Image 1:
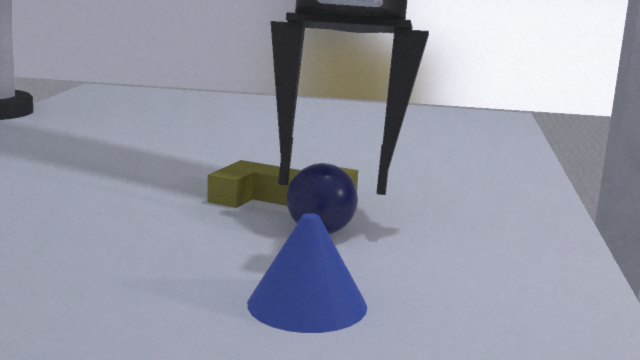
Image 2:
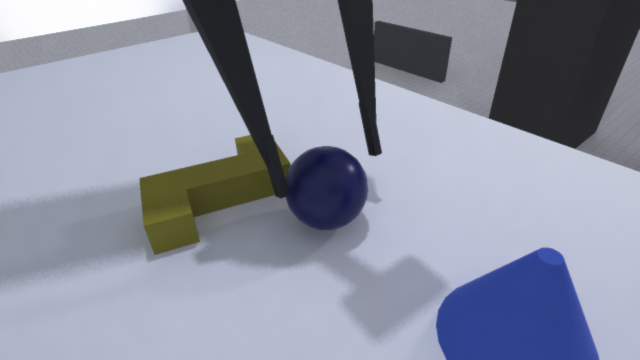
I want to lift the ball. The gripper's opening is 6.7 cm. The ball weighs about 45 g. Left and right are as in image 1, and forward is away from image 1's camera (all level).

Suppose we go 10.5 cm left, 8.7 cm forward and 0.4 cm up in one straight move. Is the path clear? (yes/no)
no
